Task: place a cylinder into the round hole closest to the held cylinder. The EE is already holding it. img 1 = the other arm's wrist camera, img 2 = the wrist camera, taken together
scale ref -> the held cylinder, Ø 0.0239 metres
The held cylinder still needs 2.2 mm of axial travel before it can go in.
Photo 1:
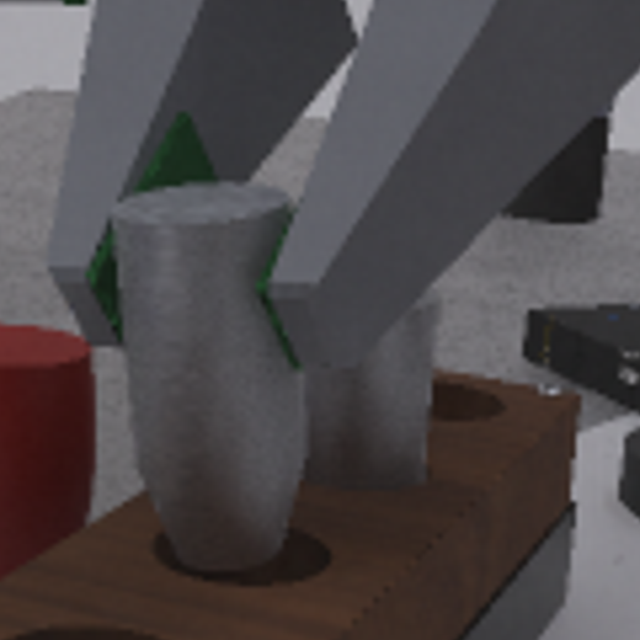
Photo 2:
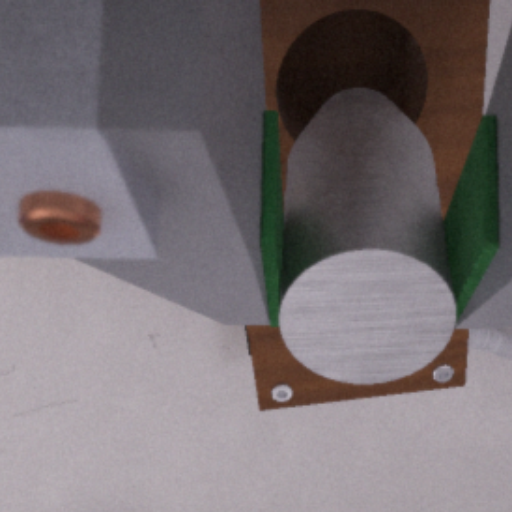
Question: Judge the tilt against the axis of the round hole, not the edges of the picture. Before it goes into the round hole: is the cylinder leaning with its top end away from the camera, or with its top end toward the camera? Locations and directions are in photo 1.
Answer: toward

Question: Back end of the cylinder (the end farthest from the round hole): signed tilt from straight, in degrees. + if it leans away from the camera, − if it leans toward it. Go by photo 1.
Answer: -2°

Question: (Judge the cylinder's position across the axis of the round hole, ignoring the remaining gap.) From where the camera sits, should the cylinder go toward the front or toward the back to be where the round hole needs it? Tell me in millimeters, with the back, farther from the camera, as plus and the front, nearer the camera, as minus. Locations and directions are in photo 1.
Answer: +5.5 mm

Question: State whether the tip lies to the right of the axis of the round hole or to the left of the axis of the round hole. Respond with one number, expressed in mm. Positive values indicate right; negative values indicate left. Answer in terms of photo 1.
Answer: -1.8

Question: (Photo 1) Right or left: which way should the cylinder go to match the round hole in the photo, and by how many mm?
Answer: Right, 1.8 mm

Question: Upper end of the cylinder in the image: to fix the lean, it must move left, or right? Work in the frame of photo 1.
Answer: right

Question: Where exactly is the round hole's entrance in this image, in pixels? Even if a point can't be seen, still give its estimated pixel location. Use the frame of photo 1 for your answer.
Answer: (241, 551)

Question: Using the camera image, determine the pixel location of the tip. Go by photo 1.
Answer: (229, 549)

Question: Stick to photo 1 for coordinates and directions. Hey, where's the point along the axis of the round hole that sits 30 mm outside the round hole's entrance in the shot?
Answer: (257, 349)

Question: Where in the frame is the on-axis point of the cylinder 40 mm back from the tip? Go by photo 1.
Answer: (207, 274)

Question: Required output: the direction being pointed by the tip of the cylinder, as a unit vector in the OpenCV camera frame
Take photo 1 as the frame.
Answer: [0.05, 0.96, 0.26]

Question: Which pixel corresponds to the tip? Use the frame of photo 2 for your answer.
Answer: (357, 128)

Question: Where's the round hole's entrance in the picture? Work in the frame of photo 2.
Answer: (352, 90)

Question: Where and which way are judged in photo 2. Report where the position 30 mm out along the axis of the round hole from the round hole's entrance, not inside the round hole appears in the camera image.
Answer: (380, 172)

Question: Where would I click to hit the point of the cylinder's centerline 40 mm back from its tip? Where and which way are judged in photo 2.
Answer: (365, 275)

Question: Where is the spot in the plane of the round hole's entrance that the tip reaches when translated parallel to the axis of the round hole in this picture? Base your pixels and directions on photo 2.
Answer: (356, 123)

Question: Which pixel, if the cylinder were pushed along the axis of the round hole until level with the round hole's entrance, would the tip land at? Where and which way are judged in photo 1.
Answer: (228, 564)

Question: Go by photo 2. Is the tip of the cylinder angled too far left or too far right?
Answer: Too far right

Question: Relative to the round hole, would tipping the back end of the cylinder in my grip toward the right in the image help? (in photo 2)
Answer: Yes
